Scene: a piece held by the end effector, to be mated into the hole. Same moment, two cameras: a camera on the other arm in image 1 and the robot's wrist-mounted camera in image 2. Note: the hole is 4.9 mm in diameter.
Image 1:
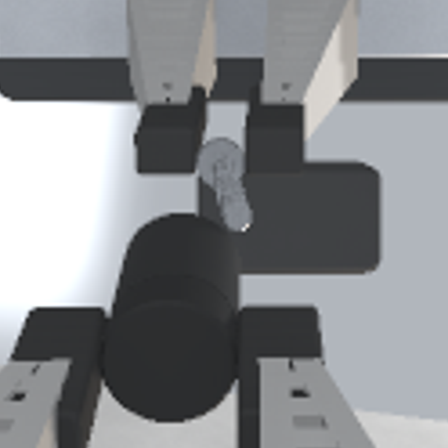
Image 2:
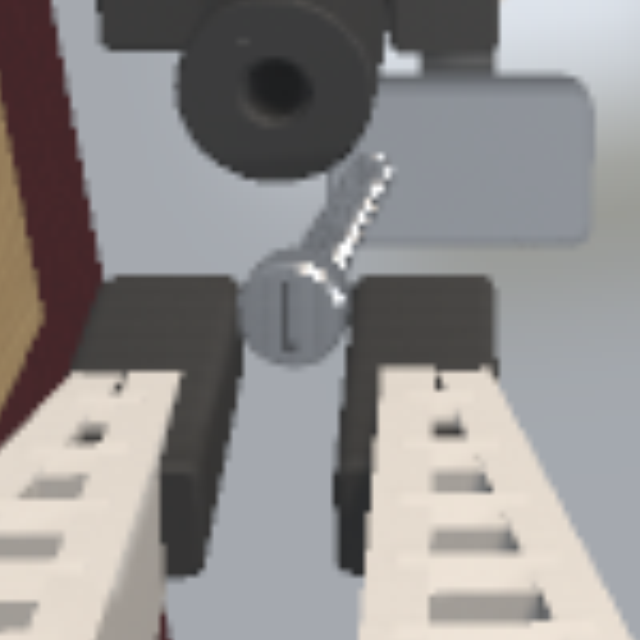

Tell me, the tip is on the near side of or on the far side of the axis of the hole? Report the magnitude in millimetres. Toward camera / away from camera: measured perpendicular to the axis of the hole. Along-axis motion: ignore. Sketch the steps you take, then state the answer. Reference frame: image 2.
Tip at (371, 174), hole at (274, 92)
Gap along the axis ≈ 0.4 mm
Pushed straight in, it lands at (372, 172)
Its miss has a component of 54.0 px to the far side
Scale that way ≈ 11.48 px/mm
Offset = 54.0 / 11.48 = 4.7 mm
So: 4.7 mm to the far side
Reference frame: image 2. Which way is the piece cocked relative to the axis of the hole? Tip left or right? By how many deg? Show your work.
Tip at (371, 174)
20 mm back along its center line: (318, 266)
If it were straight, that would be at (350, 284)
The difference has a component of 35.5 px left
At about 13.97 px/mm, that's 35.5 / 13.97 = 2.5 mm
Its back end leans asin(2.5 / 20) = 7° that way, so its tip points right
So: 7° right
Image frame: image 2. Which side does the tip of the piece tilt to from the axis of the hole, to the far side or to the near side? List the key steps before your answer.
Tip at (371, 174)
20 mm back along its center line: (318, 266)
If it were straight, that would be at (350, 284)
The difference has a component of 8.5 px to the near side
At about 12.72 px/mm, that's 8.5 / 12.72 = 0.7 mm
Its back end leans asin(0.7 / 20) = 2° that way, so its tip points to the far side
So: Far side
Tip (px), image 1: (238, 217)
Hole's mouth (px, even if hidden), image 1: (182, 265)
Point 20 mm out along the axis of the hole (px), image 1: (189, 210)
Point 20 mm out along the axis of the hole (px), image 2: (239, 192)
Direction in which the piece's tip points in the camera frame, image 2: [0.09, -0.22, 0.97]
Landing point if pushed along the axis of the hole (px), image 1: (238, 218)
